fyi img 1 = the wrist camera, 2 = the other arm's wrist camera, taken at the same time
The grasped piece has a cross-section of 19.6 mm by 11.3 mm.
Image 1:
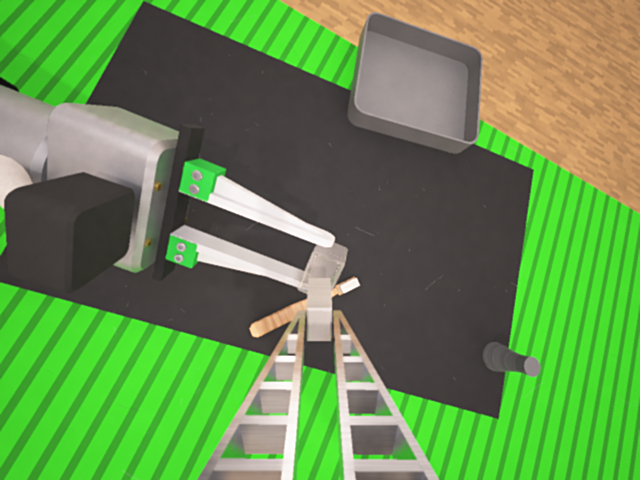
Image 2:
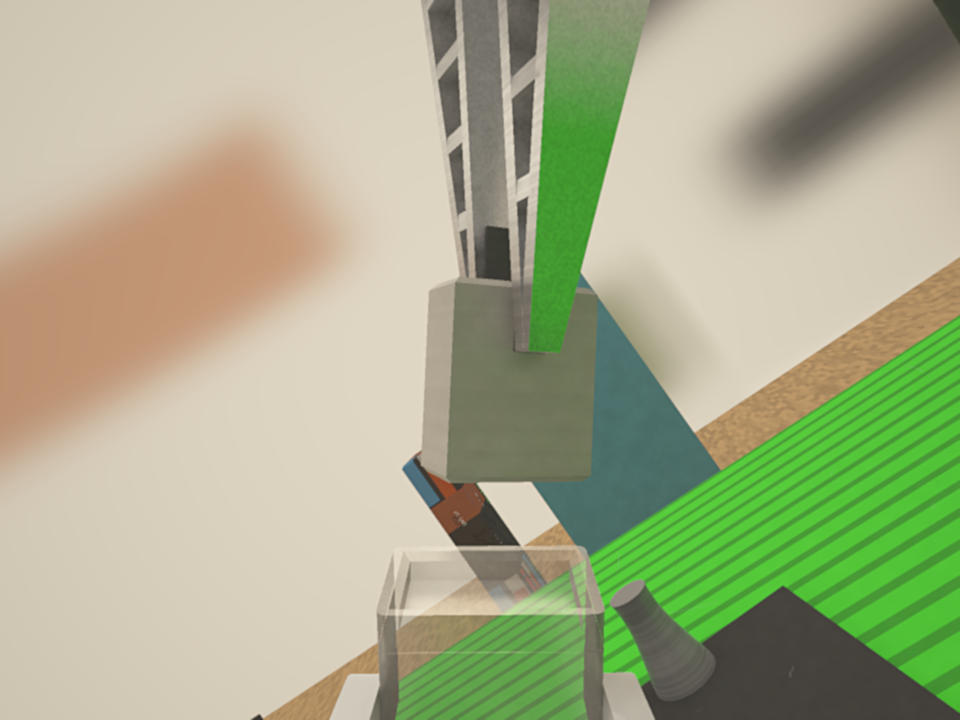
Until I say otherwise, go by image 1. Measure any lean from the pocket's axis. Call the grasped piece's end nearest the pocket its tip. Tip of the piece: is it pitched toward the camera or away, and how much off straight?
Toward, 4.0°
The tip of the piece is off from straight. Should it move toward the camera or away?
away
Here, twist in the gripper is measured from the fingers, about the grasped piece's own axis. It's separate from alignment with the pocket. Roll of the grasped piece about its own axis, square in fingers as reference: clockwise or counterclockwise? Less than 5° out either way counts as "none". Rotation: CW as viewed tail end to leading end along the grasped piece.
none
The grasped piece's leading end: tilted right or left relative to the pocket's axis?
Left
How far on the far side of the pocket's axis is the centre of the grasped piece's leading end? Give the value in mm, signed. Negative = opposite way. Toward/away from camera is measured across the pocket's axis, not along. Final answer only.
+2.2
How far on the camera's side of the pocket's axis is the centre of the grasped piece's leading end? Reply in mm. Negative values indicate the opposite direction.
-2.2
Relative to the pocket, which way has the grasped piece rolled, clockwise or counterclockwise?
Counterclockwise
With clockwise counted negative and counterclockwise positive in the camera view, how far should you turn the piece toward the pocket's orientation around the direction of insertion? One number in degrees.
-20.6°
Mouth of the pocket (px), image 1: x=320, y=277
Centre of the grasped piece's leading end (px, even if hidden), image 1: x=319, y=292
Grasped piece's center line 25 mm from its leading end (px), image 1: x=319, y=326
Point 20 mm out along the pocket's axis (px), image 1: x=313, y=294
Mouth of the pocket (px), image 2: x=490, y=577
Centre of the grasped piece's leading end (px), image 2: x=503, y=476
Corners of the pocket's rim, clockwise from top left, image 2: x=410, y=554, x=569, y=553, x=582, y=603, x=398, y=604
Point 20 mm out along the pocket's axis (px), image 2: x=488, y=430
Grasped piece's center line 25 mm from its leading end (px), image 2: x=511, y=288
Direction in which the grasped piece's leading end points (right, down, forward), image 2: [-0.04, 1.00, -0.02]
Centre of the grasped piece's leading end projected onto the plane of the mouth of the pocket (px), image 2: x=504, y=568
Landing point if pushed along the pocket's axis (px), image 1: x=323, y=281
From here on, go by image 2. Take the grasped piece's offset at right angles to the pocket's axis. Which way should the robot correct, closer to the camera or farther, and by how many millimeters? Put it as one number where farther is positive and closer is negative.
-2.6 mm
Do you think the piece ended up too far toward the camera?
No
